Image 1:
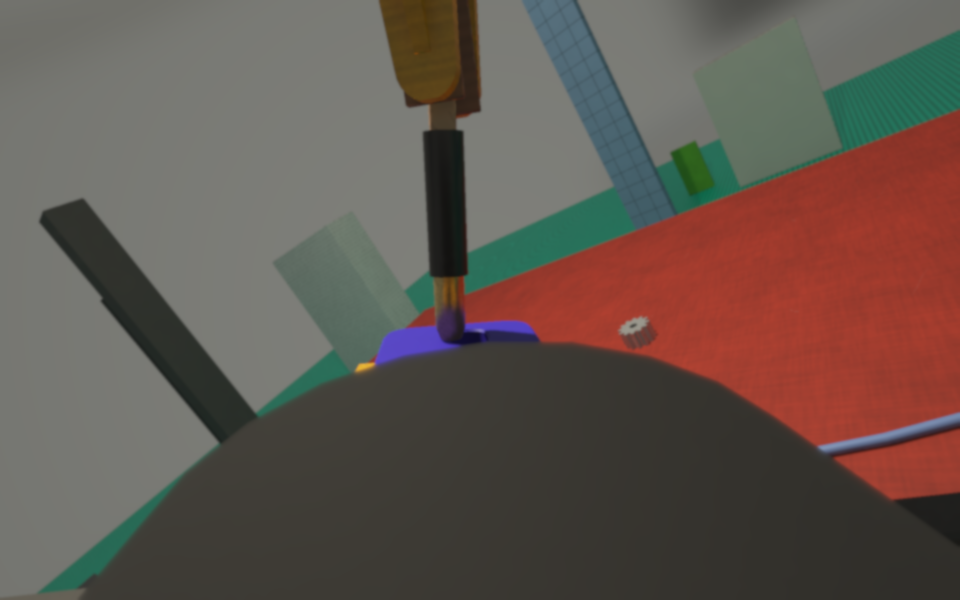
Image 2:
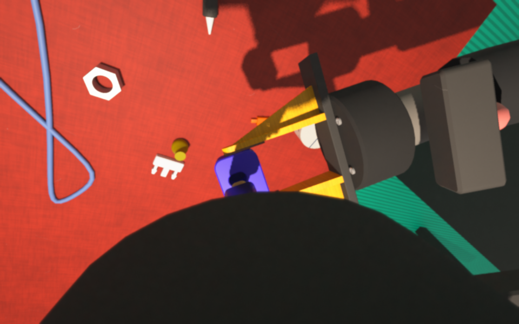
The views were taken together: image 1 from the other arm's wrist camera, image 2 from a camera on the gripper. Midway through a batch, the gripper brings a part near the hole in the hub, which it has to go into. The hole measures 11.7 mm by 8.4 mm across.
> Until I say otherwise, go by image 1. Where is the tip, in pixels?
[451, 336]
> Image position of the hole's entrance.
[469, 336]
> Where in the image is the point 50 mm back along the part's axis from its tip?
[441, 111]
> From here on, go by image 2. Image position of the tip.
[239, 186]
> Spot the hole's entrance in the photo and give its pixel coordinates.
[237, 179]
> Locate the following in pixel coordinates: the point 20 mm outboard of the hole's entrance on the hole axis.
[239, 187]
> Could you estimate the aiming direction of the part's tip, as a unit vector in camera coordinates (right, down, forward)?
[-0.11, -0.13, 0.99]
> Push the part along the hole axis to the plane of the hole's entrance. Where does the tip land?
[239, 185]
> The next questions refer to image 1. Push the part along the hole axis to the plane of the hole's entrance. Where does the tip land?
[451, 337]
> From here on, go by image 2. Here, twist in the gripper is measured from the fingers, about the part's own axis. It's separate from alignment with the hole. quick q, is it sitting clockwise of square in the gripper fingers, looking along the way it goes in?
no
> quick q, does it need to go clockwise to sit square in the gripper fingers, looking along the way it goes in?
yes
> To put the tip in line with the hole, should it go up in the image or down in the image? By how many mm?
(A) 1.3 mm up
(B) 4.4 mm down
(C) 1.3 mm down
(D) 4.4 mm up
D
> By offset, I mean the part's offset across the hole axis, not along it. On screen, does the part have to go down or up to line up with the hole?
Up
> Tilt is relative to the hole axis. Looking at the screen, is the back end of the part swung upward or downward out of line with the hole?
upward
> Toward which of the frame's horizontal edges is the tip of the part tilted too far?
Toward the bottom edge
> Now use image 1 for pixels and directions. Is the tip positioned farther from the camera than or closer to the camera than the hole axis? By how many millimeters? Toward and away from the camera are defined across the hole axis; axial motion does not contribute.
Farther, 0.4 mm
